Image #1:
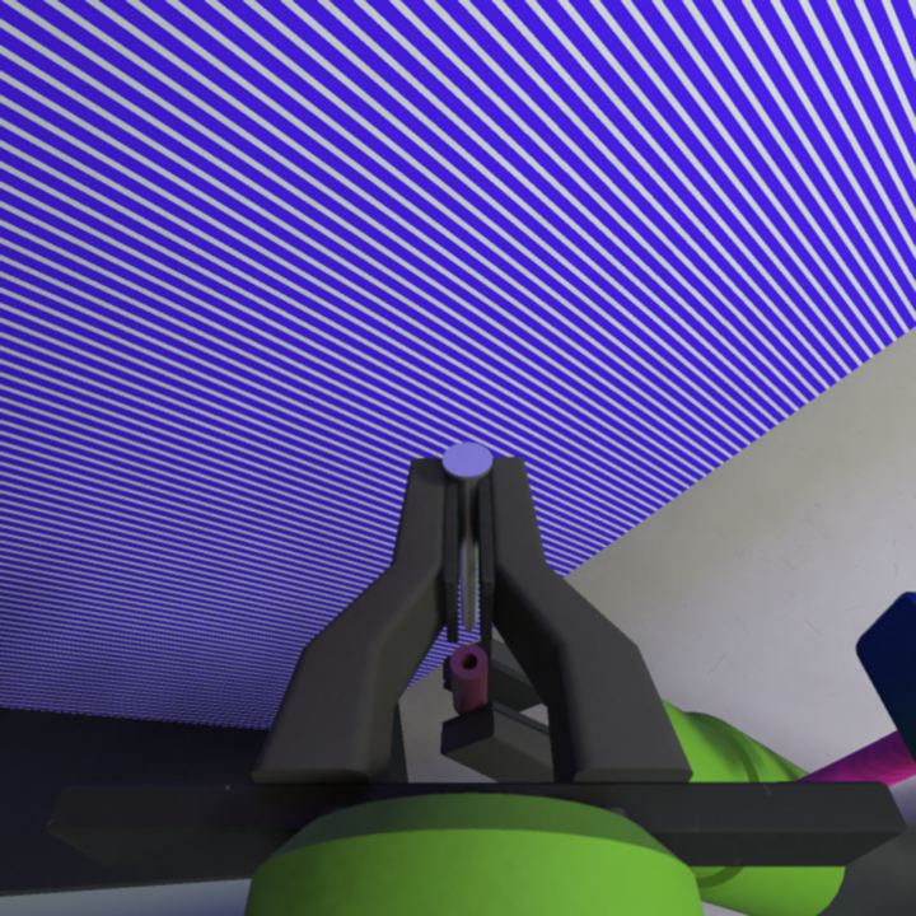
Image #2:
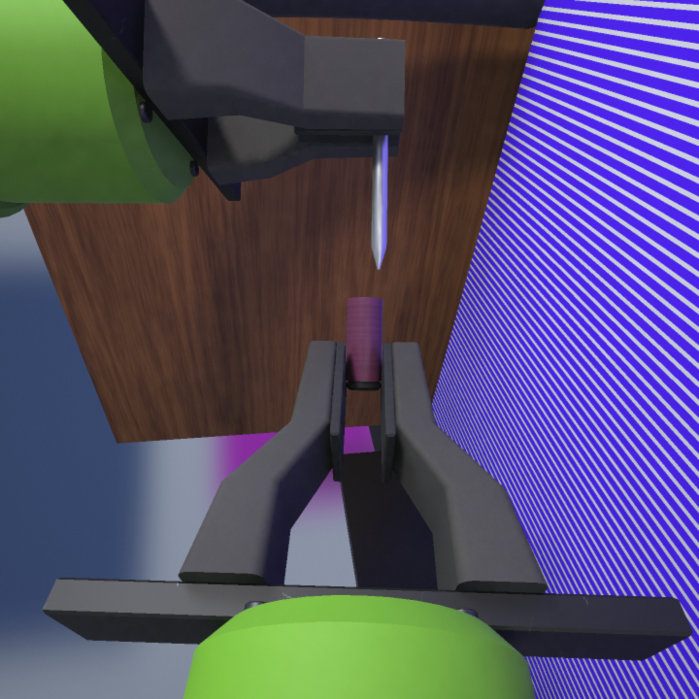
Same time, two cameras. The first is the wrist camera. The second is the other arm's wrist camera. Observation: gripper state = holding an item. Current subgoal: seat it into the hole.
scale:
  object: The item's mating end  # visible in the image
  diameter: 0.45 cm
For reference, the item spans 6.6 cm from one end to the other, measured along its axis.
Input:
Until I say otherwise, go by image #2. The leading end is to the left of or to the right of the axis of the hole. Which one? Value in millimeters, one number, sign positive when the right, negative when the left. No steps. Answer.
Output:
3.9

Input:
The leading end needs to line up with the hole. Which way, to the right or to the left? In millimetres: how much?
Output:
Left, 3.9 mm

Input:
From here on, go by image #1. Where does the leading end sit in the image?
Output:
(469, 632)

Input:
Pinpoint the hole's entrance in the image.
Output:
(469, 661)

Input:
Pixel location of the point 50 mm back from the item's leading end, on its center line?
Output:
(467, 511)

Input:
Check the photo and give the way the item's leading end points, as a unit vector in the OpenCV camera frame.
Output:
[0.02, 0.73, 0.69]

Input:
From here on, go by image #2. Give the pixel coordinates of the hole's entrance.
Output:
(364, 299)

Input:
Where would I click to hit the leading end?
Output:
(378, 269)

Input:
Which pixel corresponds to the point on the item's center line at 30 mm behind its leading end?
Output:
(380, 168)

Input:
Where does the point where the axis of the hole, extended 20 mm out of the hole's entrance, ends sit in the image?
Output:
(365, 232)

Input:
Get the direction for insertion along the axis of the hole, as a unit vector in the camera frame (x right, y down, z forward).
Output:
[-0.02, 1.00, -0.03]

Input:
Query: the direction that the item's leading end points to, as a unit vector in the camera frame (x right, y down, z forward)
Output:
[-0.02, 1.00, -0.03]

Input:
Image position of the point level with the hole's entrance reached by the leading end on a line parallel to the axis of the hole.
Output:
(378, 299)

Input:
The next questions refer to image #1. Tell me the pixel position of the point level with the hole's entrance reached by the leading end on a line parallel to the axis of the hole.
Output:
(469, 648)

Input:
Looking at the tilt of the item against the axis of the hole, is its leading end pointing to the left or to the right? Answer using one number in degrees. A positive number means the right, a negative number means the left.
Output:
0
